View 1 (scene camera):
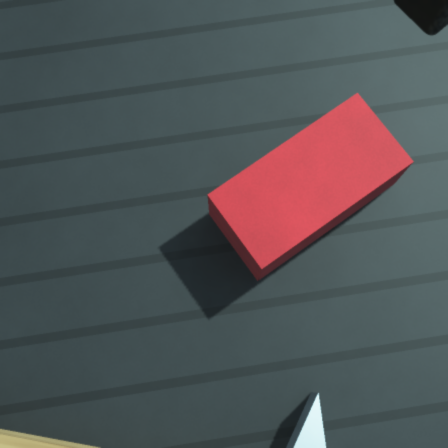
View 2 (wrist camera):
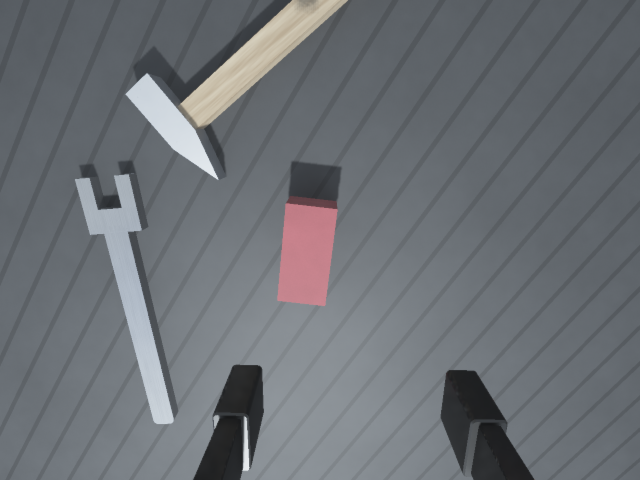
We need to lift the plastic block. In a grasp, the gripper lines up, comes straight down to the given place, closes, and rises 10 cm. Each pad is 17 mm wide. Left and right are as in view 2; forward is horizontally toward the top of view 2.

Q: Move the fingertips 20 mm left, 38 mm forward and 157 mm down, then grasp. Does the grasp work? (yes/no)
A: yes

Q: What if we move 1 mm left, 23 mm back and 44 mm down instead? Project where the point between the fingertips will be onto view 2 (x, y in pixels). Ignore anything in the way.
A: [343, 369]

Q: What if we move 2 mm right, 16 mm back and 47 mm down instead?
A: [349, 354]
